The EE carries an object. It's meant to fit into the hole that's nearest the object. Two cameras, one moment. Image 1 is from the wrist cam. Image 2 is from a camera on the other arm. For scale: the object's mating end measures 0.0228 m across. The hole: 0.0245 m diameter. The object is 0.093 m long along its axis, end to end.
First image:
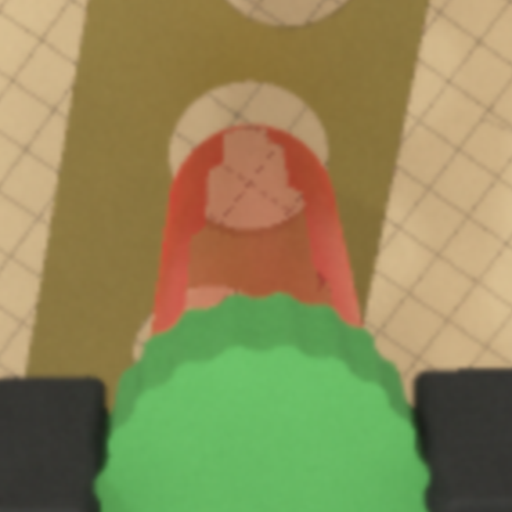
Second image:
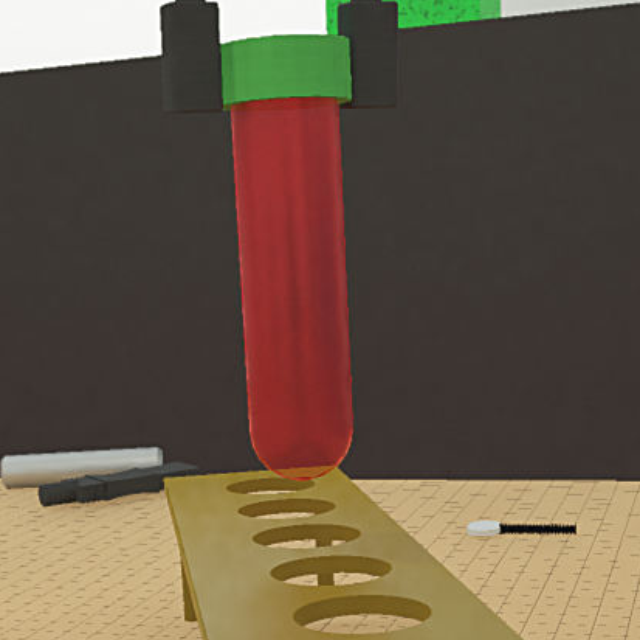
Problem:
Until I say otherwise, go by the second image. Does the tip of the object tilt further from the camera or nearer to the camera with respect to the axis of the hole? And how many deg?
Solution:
0°
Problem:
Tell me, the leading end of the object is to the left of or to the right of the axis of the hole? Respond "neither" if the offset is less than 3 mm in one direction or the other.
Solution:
neither
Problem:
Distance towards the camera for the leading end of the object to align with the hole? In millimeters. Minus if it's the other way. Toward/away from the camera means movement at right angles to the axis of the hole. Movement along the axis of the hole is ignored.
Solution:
0.2
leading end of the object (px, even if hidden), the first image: (250, 183)
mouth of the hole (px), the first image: (249, 159)
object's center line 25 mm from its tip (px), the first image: (253, 240)
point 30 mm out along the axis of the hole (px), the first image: (251, 222)
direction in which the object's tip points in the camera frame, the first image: [-0.05, -0.17, 0.98]
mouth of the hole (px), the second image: (306, 535)
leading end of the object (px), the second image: (303, 478)
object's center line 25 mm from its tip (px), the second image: (298, 366)
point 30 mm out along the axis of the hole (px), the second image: (299, 402)
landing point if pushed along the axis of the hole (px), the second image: (306, 535)
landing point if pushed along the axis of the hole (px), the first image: (249, 158)
